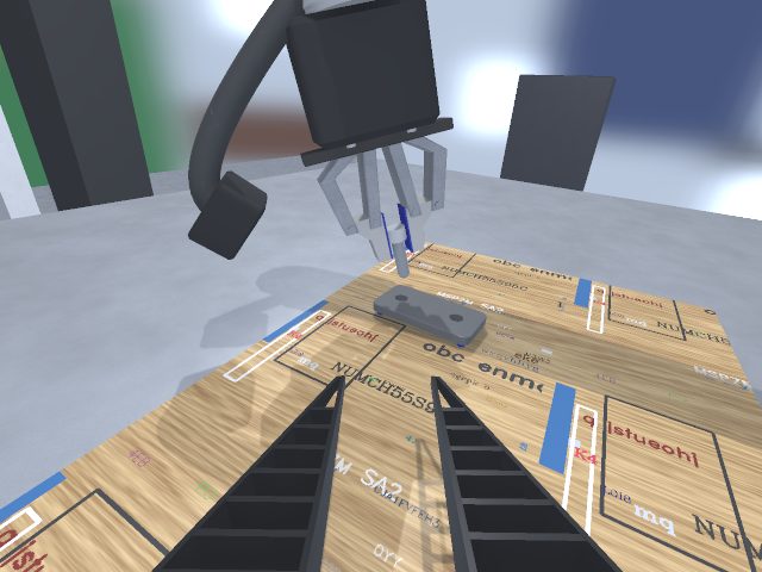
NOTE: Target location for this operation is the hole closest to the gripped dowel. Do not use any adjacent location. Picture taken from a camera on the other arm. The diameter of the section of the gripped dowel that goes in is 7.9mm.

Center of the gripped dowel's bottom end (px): (404, 277)
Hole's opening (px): (401, 297)
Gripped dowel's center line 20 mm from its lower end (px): (399, 250)
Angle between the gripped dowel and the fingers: 0 degrees
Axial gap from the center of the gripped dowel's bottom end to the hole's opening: 15.2 mm
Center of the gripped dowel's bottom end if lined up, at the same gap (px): (403, 277)
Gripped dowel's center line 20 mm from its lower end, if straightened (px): (407, 249)
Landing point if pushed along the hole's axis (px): (402, 297)
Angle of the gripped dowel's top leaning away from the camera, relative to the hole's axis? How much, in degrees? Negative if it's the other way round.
-2
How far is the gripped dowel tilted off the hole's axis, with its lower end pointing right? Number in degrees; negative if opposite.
15
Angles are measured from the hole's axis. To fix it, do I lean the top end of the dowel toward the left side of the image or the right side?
Right side
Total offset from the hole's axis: 1.4 mm
